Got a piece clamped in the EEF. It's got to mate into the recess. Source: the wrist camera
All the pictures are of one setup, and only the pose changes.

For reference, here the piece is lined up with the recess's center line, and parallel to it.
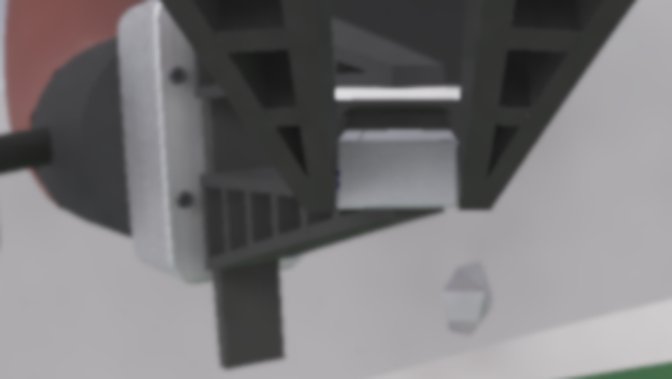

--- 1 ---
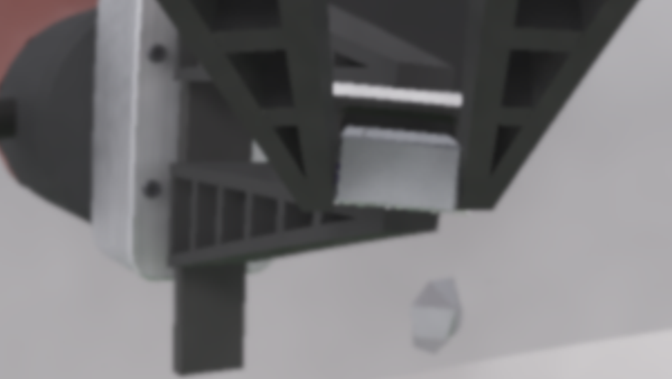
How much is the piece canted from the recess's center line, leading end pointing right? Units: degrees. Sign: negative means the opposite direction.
0
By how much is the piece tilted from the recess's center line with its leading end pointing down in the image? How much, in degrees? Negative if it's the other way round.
0
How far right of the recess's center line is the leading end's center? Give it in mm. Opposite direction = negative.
-0.2
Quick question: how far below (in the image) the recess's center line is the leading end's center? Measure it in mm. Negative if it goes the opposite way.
0.4
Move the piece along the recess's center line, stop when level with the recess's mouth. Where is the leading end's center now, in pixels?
(394, 155)

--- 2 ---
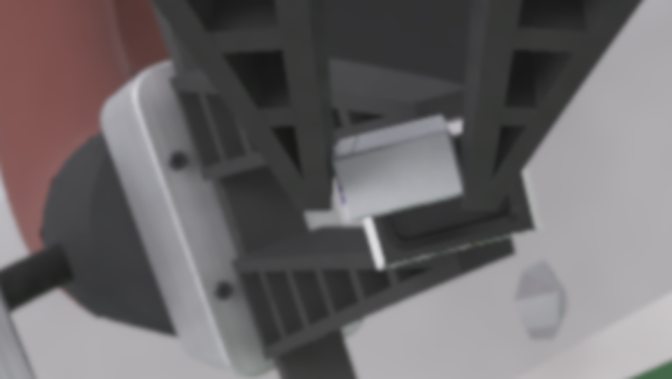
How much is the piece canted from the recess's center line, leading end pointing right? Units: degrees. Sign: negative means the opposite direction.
0
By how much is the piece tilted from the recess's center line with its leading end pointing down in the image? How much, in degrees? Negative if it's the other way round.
-2
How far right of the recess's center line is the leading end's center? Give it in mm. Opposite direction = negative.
-7.2
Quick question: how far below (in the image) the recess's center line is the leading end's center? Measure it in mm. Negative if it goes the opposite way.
-6.1
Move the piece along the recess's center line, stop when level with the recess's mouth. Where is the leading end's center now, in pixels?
(397, 155)

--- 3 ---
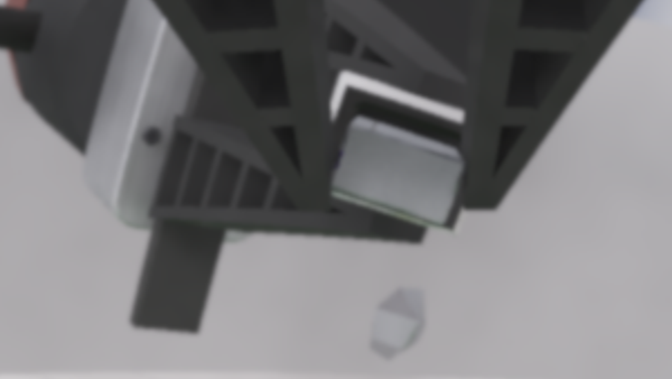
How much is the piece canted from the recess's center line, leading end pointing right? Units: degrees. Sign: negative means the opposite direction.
0
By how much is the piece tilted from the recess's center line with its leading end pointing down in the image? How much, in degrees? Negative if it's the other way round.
0
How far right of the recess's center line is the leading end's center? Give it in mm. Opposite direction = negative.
-0.5
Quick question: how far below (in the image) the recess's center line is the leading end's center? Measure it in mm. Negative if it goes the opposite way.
-0.5
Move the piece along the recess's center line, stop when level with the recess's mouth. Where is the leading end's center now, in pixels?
(397, 155)

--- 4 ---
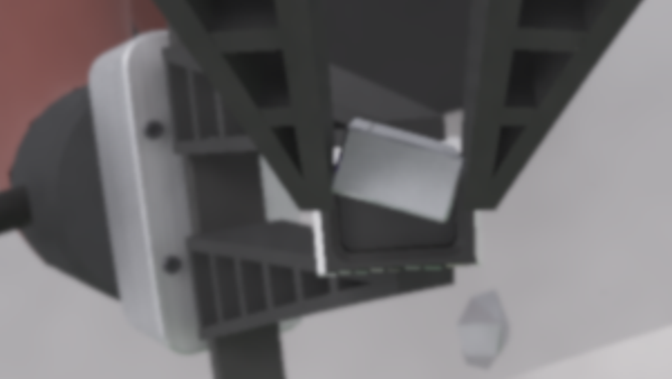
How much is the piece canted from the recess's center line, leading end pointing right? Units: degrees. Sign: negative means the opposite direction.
0
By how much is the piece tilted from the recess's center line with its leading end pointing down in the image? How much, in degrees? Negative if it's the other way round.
0
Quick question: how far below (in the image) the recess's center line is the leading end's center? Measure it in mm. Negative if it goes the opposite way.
-9.1
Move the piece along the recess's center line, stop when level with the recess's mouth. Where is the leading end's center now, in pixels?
(397, 158)

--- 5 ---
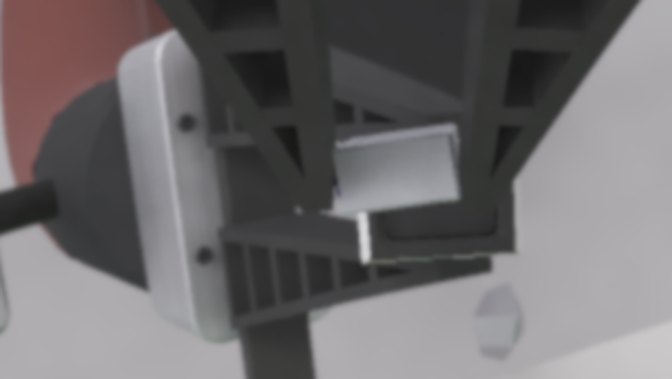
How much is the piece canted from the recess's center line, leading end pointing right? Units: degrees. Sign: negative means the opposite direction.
5
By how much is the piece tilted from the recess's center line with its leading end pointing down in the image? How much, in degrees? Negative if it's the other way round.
0
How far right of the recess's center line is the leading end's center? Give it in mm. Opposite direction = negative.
-5.3
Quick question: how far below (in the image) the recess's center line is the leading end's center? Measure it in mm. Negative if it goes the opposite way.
-8.5
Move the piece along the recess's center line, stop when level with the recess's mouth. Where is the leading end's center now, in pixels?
(406, 154)

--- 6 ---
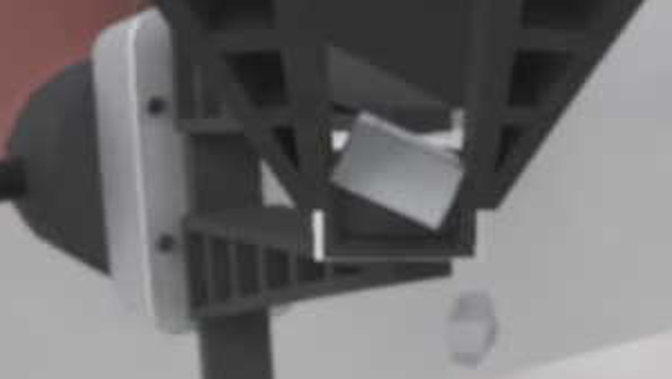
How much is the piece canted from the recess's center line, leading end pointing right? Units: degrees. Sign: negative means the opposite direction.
0
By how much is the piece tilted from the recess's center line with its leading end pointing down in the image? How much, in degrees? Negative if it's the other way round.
0
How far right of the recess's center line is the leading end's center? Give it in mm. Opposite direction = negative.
-0.2
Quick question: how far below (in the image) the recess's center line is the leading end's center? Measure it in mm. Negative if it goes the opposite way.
-7.1
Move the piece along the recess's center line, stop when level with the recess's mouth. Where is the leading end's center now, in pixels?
(397, 158)
